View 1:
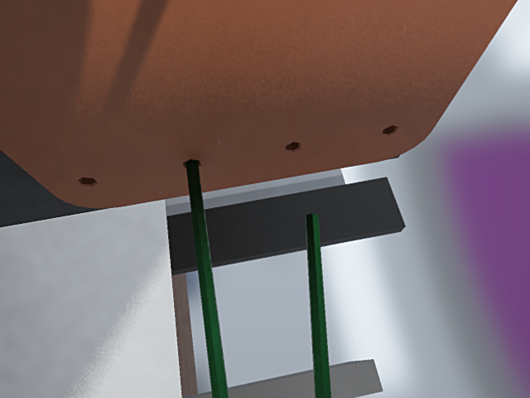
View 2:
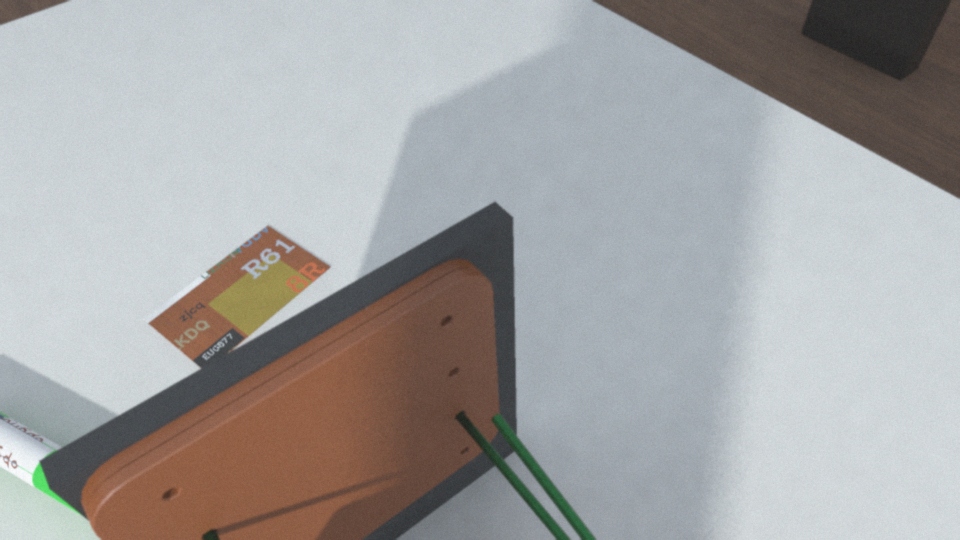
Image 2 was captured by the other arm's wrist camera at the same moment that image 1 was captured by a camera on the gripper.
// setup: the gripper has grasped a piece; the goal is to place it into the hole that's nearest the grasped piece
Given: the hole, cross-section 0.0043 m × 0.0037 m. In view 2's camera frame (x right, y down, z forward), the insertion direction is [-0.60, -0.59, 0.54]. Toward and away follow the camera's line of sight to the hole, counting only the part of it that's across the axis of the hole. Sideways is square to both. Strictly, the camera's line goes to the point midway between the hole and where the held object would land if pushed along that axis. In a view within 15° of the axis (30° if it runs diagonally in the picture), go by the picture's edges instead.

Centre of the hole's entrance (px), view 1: (293, 147)
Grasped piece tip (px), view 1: (311, 215)
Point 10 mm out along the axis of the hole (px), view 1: (301, 179)
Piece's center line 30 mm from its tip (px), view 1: (319, 346)
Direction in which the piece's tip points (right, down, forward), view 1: [0.00, -0.89, 0.45]
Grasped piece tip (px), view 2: (495, 416)
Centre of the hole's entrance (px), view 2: (453, 373)
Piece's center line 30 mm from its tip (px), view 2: (558, 499)
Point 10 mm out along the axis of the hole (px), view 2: (472, 394)
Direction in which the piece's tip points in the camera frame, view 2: [-0.59, -0.71, 0.39]
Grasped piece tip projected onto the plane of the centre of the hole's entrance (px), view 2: (455, 371)
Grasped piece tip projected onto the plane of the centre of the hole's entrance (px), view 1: (293, 148)
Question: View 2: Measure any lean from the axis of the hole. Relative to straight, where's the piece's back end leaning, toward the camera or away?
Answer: It's leaning away from the camera.
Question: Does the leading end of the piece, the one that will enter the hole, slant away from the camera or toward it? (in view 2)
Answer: toward
